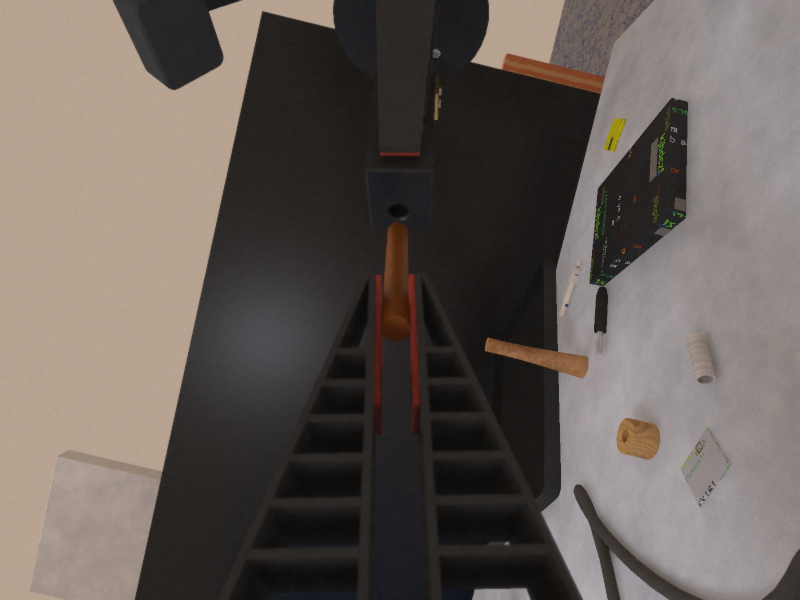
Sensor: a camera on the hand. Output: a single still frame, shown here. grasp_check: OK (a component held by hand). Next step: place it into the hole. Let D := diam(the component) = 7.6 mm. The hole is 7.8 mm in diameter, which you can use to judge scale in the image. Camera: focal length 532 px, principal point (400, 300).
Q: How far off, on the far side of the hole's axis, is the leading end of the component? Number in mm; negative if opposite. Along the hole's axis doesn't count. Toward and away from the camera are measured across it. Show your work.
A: Leading end at (397, 231), hole at (398, 212)
Gap along the axis ≈ 9.6 mm
Pushed straight in, it lands at (398, 212)
Its miss has a component of 0.1 px away from the camera
Scale that way ≈ 1.71 px/mm
Offset = 0.1 / 1.71 = 0.1 mm
Final answer: 0.1
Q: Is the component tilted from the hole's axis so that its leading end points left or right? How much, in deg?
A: Left, 1°
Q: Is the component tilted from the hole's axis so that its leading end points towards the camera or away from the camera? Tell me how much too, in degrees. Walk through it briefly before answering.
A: If it were straight, the component would be seen about 50° from end-on
It's seen about 18° from end-on
Its rear end leans 50 - 18 = 32° towards the camera, so its leading end points away from the camera
Final answer: Away, 32°
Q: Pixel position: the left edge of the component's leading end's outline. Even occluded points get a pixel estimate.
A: (387, 231)
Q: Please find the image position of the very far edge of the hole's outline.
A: (398, 219)
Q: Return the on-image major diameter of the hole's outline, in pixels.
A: 20 px
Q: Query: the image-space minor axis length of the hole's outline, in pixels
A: 13 px
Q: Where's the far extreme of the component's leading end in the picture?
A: (397, 241)
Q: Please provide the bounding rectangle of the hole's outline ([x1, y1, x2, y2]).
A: [388, 206, 408, 219]
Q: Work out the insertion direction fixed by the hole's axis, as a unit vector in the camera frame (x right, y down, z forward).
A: [0.04, -0.84, 0.54]
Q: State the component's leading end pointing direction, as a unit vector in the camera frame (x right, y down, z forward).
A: [0.00, -0.43, 0.90]
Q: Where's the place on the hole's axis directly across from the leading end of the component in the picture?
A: (397, 231)
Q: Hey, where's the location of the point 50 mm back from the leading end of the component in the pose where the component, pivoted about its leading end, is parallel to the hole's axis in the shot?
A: (390, 347)
